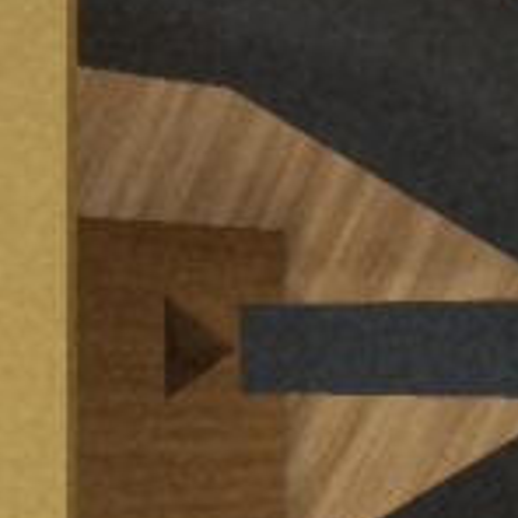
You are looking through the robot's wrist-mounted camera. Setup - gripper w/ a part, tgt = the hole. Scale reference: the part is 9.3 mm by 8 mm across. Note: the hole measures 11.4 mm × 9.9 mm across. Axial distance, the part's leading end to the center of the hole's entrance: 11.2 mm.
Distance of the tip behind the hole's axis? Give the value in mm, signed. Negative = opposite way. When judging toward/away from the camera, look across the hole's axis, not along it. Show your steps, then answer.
Tip at (260, 348), hole at (190, 348)
Gap along the axis ≈ 11.2 mm
Pushed straight in, it lands at (190, 348)
Its miss has a component of 0.2 px away from the viewer
Scale that way ≈ 7.44 px/mm
Offset = 0.2 / 7.44 = 0.0 mm
So: 0.0
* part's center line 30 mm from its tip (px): (470, 348)
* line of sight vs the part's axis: 41°
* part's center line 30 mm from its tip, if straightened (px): (470, 348)
